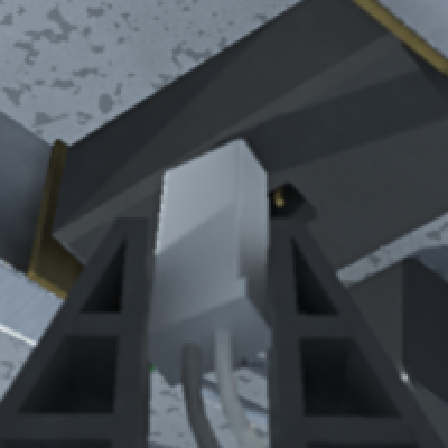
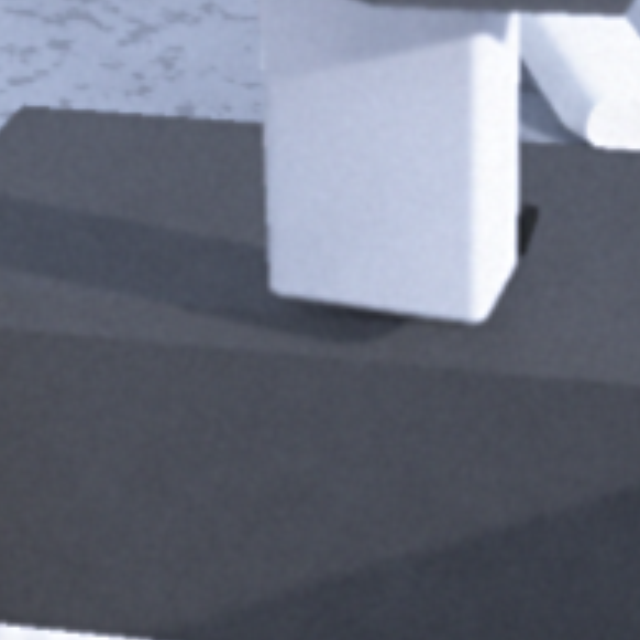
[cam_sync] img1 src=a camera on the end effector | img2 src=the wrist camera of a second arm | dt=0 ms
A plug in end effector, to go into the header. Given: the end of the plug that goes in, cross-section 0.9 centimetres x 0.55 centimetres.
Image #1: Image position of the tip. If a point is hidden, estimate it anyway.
[216, 174]
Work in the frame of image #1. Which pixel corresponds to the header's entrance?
[268, 218]
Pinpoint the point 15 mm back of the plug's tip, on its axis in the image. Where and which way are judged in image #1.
[210, 279]
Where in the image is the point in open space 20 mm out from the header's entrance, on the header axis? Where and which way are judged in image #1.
[279, 375]
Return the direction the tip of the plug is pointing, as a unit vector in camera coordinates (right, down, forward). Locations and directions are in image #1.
[0.06, -0.42, 0.91]
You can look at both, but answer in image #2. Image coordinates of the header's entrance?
[430, 223]
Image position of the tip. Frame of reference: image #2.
[393, 279]
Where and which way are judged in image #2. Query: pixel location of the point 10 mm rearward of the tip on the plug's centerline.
[390, 54]
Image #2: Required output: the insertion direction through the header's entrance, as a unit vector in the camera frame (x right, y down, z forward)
[0.00, 0.91, 0.41]
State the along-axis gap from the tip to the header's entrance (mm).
2
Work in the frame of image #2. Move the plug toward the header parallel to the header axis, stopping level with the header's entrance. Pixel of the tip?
[393, 312]
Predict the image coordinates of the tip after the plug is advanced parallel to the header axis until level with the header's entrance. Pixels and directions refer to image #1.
[216, 164]
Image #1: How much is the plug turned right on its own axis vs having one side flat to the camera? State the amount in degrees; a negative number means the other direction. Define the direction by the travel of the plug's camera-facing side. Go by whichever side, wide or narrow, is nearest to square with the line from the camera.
-33
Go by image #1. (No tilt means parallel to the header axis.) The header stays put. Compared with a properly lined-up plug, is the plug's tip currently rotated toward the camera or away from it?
The tip is rotated 3° away from the camera.
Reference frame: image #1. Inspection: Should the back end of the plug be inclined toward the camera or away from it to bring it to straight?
The back end should be inclined 3° away from the camera.
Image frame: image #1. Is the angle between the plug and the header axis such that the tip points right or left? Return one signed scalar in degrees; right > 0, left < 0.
2
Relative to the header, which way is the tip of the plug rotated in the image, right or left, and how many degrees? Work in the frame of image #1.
Right, 2 degrees
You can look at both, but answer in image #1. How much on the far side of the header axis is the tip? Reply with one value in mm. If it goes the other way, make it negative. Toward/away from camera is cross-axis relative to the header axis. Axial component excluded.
-7
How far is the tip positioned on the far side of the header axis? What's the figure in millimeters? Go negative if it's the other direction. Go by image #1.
-7
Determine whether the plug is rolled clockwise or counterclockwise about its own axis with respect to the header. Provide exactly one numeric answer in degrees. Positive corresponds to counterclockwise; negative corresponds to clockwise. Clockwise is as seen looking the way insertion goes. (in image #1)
-7
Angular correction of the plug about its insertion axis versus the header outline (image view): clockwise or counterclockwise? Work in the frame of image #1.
counterclockwise
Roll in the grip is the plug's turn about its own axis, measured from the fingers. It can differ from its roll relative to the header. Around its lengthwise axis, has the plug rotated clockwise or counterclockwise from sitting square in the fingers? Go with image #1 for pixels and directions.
Counterclockwise
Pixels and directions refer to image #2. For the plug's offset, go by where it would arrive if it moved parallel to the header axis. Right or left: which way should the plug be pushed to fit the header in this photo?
It should be pushed to the right.
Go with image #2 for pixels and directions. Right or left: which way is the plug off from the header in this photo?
It's off to the left.
